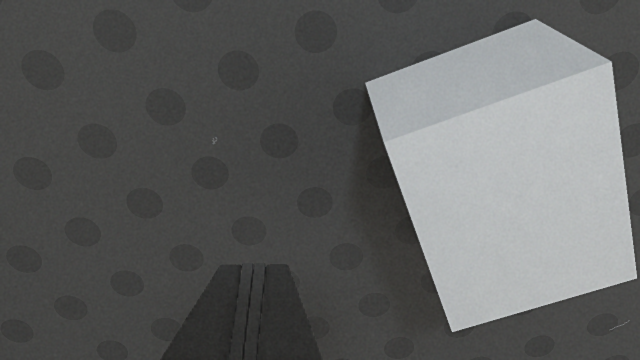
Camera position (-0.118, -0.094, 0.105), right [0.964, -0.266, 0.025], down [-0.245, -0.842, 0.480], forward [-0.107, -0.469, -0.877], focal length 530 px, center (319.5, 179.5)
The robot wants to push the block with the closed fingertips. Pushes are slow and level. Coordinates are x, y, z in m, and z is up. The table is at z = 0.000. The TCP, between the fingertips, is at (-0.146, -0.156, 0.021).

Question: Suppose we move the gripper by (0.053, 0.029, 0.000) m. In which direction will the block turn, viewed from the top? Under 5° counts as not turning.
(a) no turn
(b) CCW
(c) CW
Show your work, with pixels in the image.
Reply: The push goes from (254, 274) to (504, 66).
In the image, it goes mostly right.
The center of mass is at (493, 175). Projected to the push's height, it's at (505, 192).
The push's line passes above the center of mass.
Pushing right, above the center of mass, turns it clockwise.
Answer: c
